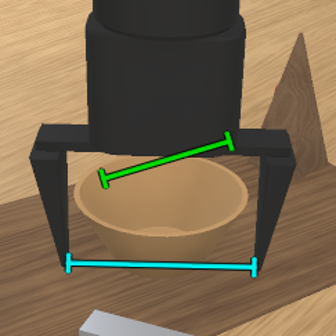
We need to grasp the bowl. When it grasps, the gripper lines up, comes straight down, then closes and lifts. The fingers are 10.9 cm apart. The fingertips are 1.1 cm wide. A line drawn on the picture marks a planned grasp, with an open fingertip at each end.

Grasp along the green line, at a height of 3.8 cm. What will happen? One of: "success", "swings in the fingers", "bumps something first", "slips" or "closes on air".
bumps something first
